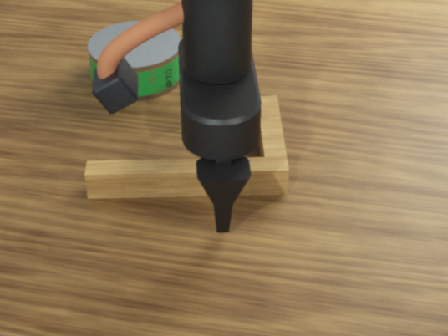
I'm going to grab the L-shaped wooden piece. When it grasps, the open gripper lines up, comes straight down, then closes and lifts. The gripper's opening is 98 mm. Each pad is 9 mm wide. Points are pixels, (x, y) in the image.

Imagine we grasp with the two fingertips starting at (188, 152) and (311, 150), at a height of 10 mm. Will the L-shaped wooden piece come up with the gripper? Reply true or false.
true
